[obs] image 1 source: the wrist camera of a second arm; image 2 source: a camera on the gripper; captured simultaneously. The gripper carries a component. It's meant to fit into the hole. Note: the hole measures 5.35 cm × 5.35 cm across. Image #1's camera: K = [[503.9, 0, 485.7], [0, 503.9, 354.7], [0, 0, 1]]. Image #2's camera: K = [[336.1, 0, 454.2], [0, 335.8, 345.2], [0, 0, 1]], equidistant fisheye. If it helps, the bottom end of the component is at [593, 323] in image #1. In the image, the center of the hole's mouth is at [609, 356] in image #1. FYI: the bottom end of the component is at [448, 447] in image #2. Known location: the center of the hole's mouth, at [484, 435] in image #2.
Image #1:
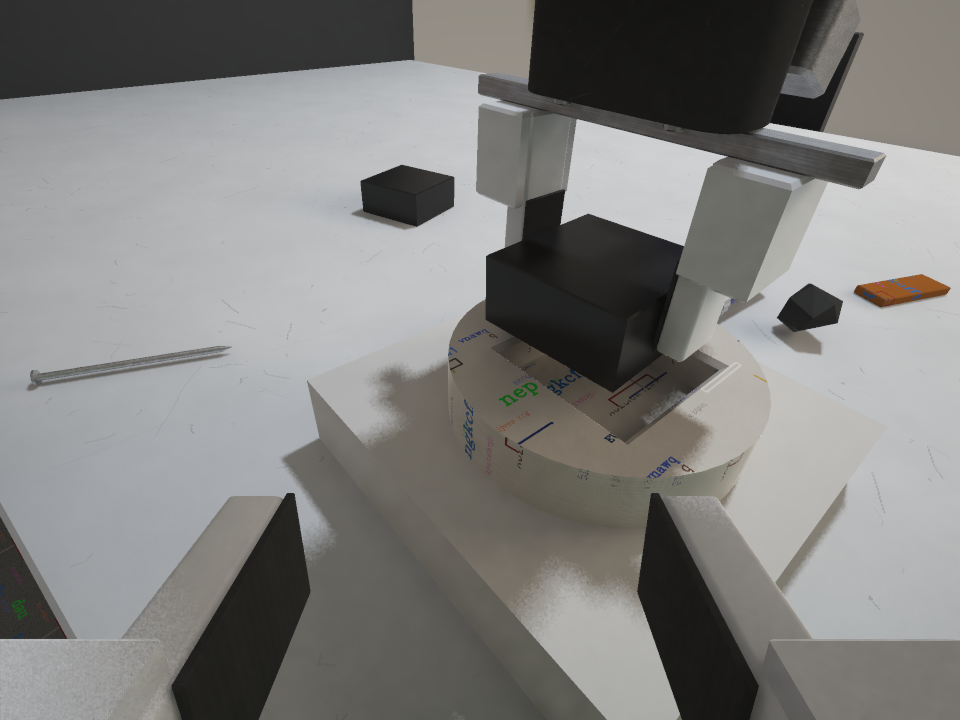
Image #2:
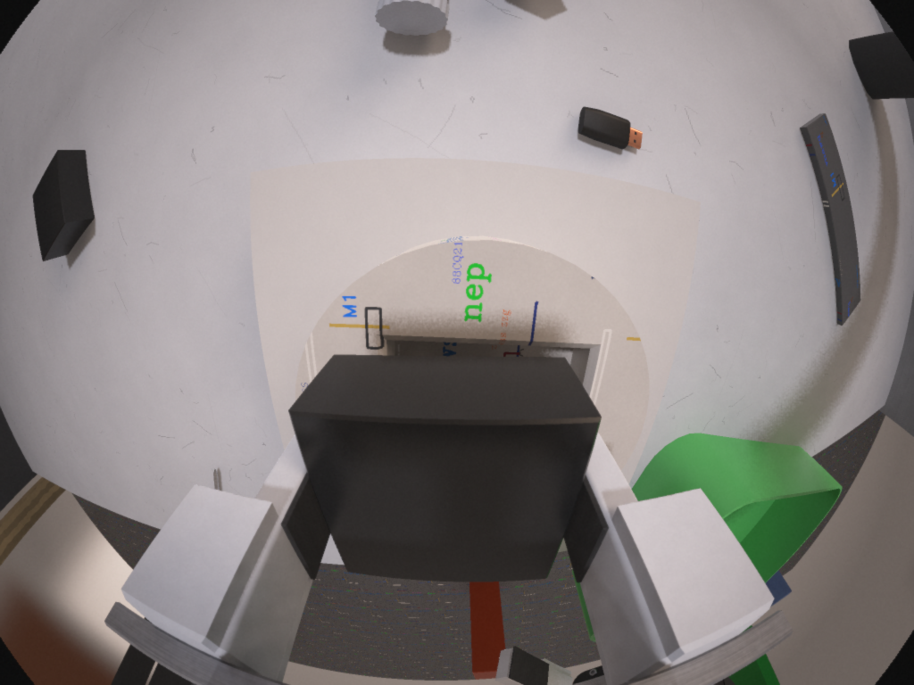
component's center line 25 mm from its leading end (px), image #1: [604, 256]
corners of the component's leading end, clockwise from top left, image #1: [488, 321], [580, 274], [699, 325], [611, 392]
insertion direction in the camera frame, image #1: [-0.04, 0.80, 0.60]
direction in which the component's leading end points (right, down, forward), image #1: [-0.01, 0.80, 0.60]
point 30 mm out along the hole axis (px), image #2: [494, 517]
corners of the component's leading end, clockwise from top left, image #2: [337, 355], [561, 358], [533, 509], [367, 505]
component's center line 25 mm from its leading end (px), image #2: [443, 524]
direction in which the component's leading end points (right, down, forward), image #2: [0.03, -0.38, 0.92]
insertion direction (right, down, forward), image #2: [0.00, -0.36, 0.93]
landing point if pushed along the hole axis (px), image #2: [449, 430]
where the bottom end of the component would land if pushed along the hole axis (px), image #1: [589, 342]
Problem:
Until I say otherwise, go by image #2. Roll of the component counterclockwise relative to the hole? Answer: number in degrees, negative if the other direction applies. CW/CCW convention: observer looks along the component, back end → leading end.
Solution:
3
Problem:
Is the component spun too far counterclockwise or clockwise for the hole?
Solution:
Counterclockwise
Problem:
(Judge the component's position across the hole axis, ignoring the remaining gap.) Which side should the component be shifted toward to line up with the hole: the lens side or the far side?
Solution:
the far side
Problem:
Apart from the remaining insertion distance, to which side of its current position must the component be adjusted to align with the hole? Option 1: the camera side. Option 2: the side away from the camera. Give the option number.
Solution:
2
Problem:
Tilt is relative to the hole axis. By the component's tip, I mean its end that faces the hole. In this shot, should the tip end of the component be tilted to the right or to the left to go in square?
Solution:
It should be tilted to the left.
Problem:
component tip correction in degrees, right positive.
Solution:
-2
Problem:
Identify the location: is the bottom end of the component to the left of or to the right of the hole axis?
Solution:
left
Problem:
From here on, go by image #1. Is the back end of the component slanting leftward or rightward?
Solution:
It slants leftward.
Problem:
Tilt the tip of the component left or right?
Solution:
Left
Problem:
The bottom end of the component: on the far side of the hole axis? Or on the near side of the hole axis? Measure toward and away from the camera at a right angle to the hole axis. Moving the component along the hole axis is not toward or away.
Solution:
far side
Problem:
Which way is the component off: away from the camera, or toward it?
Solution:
away
